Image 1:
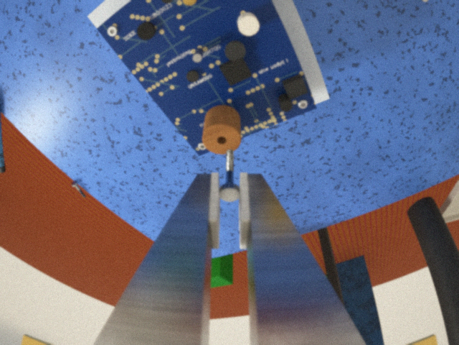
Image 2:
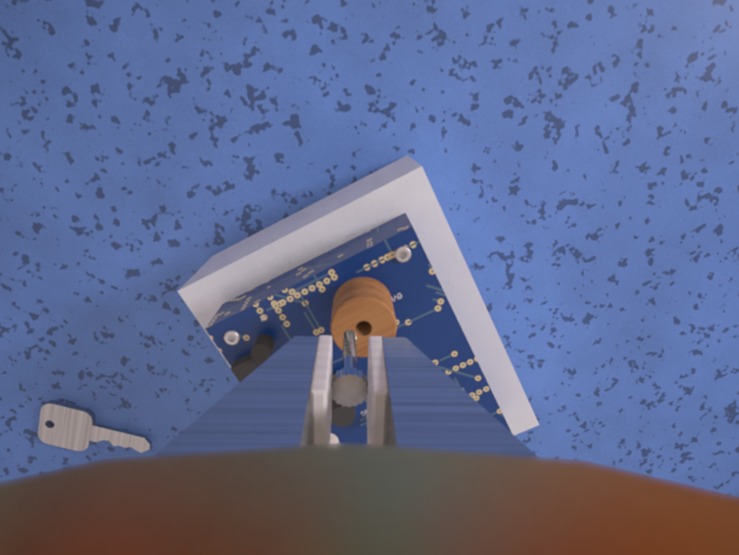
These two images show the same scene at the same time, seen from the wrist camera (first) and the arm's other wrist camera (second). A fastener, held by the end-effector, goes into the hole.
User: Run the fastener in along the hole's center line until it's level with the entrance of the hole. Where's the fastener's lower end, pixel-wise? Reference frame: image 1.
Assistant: [229, 142]
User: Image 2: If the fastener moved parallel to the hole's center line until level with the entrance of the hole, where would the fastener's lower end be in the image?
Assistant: [349, 324]
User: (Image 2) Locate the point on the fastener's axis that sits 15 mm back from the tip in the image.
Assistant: [349, 369]
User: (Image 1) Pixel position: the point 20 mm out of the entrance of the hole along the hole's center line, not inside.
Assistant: [220, 175]
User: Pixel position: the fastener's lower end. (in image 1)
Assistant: [229, 152]
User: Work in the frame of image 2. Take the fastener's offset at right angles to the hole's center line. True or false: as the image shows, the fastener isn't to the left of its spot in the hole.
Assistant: False
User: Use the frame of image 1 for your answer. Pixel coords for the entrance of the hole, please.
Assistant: [221, 140]
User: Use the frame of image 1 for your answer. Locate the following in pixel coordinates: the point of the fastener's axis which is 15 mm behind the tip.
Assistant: [229, 179]
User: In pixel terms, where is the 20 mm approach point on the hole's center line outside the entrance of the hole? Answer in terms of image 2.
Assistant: [365, 370]
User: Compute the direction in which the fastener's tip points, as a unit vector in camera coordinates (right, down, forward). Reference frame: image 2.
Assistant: [-0.03, -0.35, 0.94]
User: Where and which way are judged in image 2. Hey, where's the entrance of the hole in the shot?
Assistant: [363, 328]
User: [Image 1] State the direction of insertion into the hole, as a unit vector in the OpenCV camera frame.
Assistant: [0.00, -0.71, 0.70]
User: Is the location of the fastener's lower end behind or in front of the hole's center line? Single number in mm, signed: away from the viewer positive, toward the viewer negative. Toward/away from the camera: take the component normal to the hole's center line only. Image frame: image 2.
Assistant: -1.2
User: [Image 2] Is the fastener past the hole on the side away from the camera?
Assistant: No
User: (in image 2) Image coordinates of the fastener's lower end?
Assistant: [349, 335]
